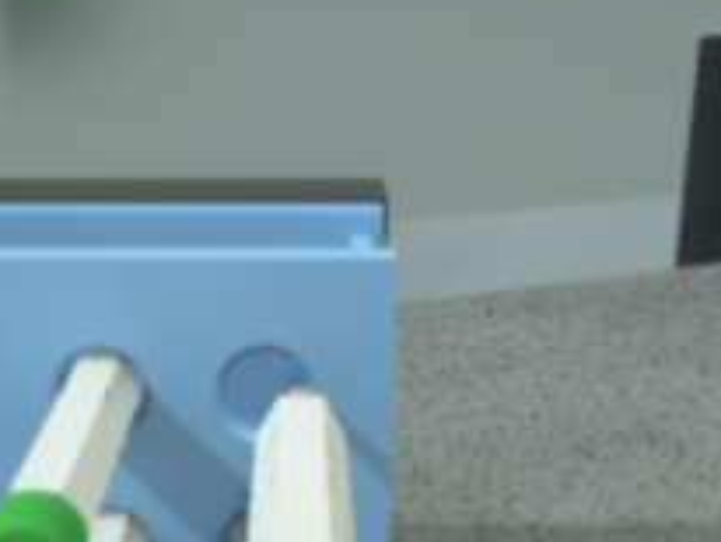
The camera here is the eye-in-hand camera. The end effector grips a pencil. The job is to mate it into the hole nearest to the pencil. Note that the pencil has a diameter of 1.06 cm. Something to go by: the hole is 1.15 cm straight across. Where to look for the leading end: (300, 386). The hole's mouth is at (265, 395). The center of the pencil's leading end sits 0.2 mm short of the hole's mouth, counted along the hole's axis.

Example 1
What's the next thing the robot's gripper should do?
Move the pencil 4.6 mm left and 1.4 mm farther from the camera. Then push it straight in.
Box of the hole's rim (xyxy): [223, 353, 308, 436]
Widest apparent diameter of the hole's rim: 85 px
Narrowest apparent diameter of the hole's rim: 83 px
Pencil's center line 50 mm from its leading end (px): (300, 518)
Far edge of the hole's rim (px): (264, 436)
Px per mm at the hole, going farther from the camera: 7.3
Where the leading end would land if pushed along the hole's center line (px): (301, 386)
